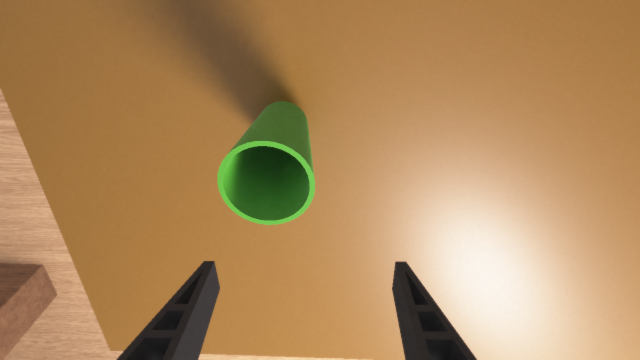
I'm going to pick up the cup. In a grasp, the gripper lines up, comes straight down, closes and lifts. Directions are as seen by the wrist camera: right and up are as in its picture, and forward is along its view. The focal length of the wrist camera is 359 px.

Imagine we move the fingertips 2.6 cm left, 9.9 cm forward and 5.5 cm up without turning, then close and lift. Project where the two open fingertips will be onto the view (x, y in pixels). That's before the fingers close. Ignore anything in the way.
(220, 162) and (328, 162)

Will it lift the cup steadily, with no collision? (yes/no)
yes

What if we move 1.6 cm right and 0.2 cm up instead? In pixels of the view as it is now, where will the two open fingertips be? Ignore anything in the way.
(254, 270) and (430, 271)

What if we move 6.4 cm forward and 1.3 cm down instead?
(246, 268) and (372, 268)

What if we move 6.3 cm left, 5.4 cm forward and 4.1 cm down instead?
(137, 320) and (267, 320)
